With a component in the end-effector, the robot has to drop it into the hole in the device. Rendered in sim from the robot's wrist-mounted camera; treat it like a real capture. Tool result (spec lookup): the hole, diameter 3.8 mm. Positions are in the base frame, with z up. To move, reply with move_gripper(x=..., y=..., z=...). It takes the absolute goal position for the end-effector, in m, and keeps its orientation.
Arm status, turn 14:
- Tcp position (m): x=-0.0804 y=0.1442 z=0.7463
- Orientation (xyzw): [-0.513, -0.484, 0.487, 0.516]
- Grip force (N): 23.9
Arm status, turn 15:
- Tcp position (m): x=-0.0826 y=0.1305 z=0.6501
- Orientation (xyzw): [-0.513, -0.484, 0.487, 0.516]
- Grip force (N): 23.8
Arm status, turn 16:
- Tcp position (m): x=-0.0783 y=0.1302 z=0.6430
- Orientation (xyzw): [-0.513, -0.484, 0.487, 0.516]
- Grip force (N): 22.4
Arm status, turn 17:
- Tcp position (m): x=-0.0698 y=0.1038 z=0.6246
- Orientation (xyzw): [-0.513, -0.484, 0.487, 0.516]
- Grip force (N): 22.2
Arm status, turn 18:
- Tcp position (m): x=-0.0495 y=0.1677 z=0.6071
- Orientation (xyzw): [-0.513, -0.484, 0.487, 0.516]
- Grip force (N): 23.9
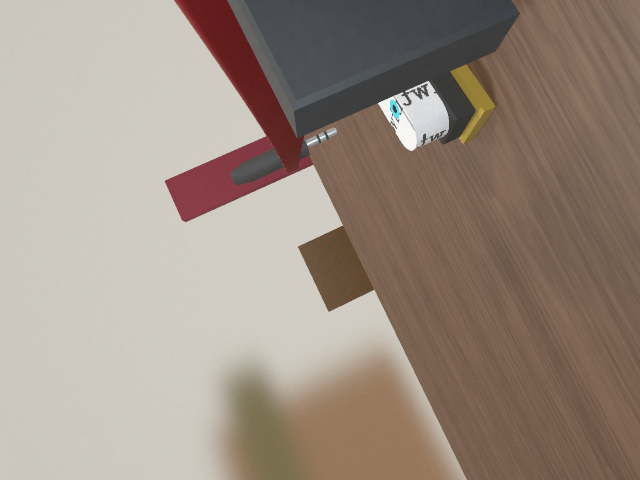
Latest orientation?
[-0.513, -0.484, 0.487, 0.516]
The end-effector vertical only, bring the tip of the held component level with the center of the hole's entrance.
move_gripper(x=-0.0495, y=0.1677, z=0.5805)
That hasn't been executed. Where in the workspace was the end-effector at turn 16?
x=-0.0783 y=0.1302 z=0.6430
